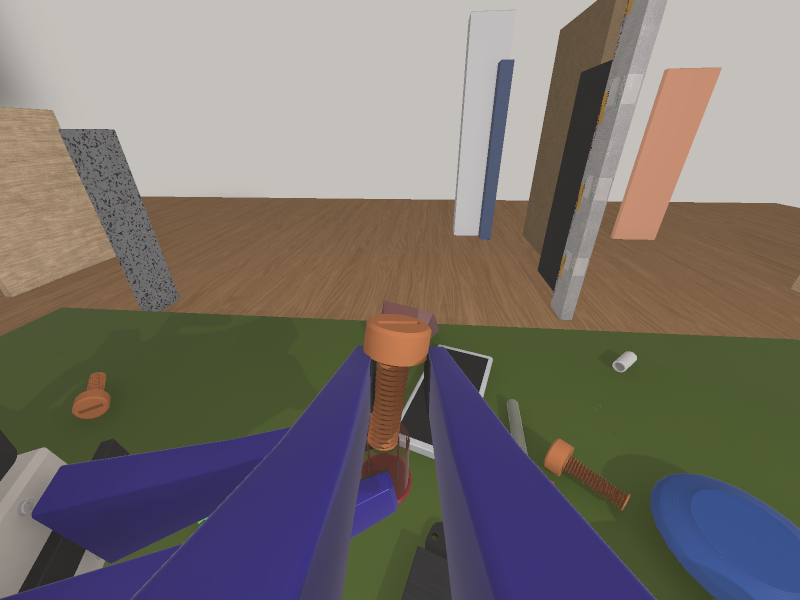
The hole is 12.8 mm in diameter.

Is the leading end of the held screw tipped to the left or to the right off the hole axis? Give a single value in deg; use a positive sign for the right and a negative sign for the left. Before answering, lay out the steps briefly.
Leading end at [382, 440]
30 mm back along its center line: [392, 368]
If it were straight, that would be at [380, 384]
The difference has a component of 13.2 px to the right
At about 2.89 px/mm, that's 13.2 / 2.89 = 4.6 mm
Its tail end leans asin(4.6 / 30) = 9° that way, so its leading end points to the left
Answer: -9
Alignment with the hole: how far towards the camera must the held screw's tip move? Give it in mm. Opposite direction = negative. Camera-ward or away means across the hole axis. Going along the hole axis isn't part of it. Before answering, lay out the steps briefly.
Leading end at [382, 440], hole at [383, 439]
Gap along the axis ≈ 1.9 mm
Pushed straight in, it lands at [382, 443]
Its miss has a component of 4.5 px nearer to the camera
Scale that way ≈ 2.33 px/mm
Offset = 4.5 / 2.33 = 1.9 mm
Answer: -1.9
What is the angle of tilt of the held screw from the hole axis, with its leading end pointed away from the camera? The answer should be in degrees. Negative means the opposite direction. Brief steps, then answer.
Leading end at [382, 440]
30 mm back along its center line: [392, 368]
If it were straight, that would be at [380, 384]
The difference has a component of 18.3 px further from the camera
At about 2.09 px/mm, that's 18.3 / 2.09 = 8.8 mm
Its tail end leans asin(8.8 / 30) = 17° that way, so its leading end points nearer to the camera
Answer: -17
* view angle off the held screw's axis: 52 deg
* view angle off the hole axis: 35 deg
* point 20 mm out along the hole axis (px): [382, 404]
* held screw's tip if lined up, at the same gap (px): [382, 436]
